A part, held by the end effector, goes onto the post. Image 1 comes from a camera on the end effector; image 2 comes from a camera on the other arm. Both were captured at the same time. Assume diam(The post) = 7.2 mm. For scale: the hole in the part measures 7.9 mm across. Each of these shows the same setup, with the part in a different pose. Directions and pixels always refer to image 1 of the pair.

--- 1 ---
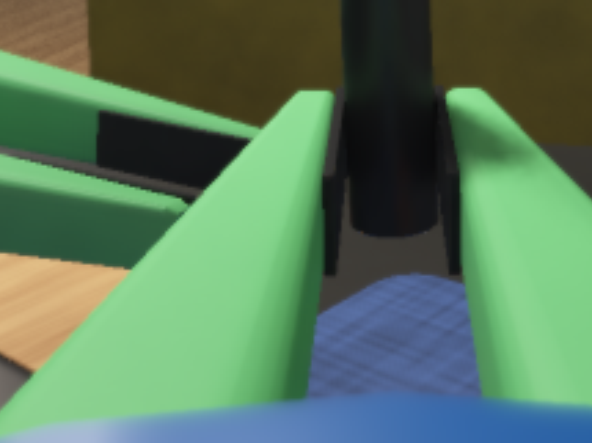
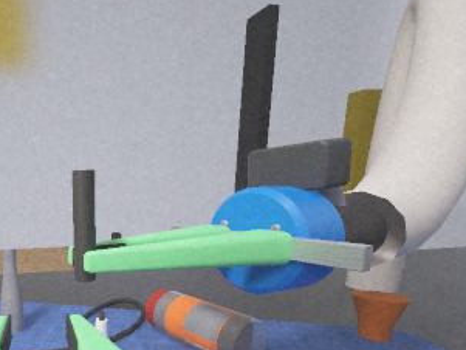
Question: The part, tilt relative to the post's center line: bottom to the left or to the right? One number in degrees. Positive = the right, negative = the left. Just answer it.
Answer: 2
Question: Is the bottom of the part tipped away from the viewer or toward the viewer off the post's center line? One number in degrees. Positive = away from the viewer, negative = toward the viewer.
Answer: -1

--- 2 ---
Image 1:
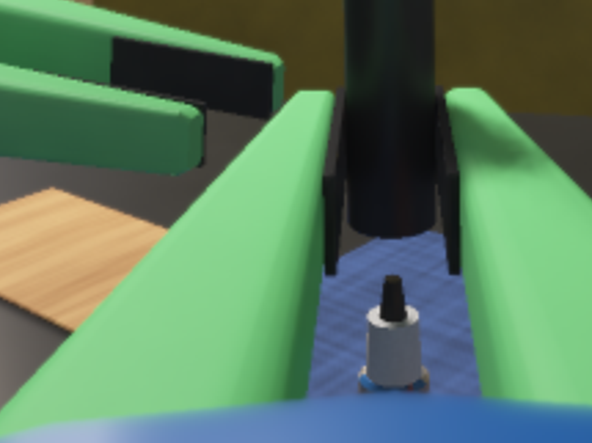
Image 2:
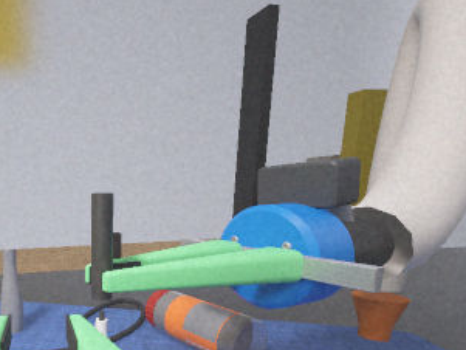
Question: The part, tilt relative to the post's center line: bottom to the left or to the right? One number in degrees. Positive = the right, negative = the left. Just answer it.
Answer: 0
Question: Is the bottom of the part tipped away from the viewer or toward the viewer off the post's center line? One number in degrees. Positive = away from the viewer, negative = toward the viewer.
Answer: 0
